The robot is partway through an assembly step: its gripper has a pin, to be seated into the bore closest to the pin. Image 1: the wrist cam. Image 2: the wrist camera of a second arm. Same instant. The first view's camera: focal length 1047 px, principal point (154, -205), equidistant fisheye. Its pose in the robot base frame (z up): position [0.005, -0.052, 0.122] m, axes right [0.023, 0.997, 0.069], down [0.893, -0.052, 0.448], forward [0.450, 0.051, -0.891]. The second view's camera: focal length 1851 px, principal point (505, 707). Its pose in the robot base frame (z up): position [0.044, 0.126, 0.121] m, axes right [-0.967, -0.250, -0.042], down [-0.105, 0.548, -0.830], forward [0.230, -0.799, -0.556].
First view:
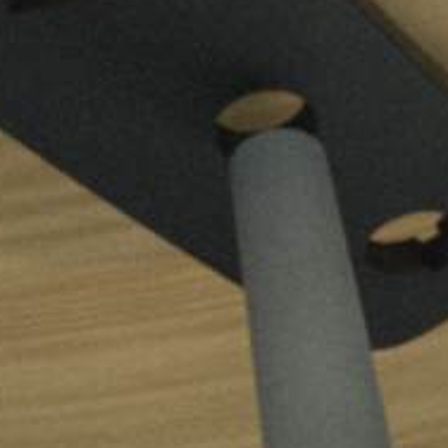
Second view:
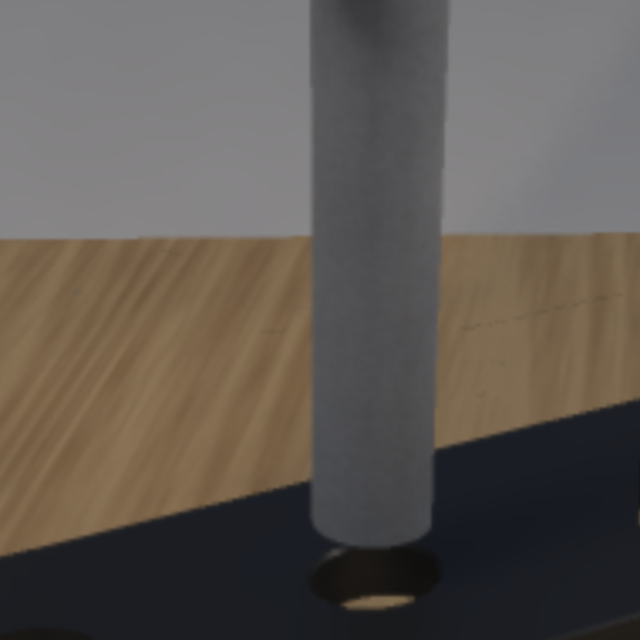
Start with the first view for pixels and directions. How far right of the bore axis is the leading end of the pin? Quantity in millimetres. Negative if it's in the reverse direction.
0.7
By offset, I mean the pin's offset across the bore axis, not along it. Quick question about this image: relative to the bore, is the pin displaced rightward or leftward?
It's displaced rightward.
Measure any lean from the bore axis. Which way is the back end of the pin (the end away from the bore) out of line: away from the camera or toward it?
Toward it
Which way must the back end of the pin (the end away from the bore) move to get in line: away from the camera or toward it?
Away from the camera
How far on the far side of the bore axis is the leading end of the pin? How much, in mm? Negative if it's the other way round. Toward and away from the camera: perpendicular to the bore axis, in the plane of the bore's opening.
-0.3
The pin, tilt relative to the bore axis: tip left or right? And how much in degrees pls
right, 1.4 degrees
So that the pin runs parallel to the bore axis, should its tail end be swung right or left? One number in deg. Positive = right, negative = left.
1.4
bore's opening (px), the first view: (264, 131)
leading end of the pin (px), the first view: (277, 165)
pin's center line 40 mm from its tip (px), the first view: (323, 427)
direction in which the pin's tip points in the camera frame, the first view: [-0.02, -0.37, 0.93]
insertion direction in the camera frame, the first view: [-0.07, -0.45, 0.89]
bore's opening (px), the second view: (375, 573)
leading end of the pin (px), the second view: (372, 519)
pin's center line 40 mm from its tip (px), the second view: (378, 126)
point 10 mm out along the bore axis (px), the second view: (367, 487)
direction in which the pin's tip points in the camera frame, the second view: [-0.05, 0.84, 0.54]
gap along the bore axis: 6.7 mm
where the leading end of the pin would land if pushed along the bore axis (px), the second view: (377, 576)
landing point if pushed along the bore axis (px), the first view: (269, 128)
